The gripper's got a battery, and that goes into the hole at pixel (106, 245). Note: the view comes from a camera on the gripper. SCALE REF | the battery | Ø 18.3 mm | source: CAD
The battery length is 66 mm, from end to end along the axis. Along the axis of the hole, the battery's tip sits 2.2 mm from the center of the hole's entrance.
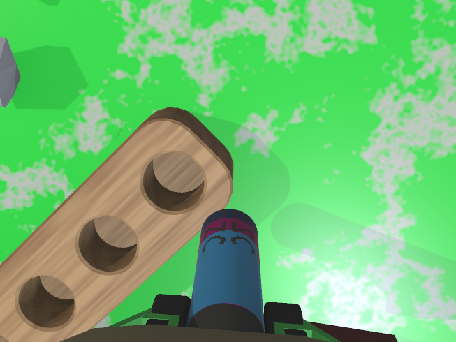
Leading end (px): [229, 233]
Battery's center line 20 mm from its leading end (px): [228, 269]
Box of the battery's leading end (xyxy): [201, 208, 257, 257]
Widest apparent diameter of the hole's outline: 60 px
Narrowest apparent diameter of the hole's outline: 54 px
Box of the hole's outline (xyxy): [77, 217, 136, 272]
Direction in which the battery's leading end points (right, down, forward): [0.06, -0.31, 0.95]
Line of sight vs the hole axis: 29°
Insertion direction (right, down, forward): [0.06, -0.20, 0.98]
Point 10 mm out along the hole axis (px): [98, 259]
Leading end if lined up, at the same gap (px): [105, 248]
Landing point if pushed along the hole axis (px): [229, 230]

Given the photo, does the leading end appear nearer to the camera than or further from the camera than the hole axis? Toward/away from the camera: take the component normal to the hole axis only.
Nearer

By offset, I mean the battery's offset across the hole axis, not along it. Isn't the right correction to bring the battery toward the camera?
No

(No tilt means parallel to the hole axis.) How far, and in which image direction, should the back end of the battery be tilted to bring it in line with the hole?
2° to the left

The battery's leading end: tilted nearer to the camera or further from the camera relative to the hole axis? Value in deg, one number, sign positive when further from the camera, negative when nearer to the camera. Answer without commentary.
-6
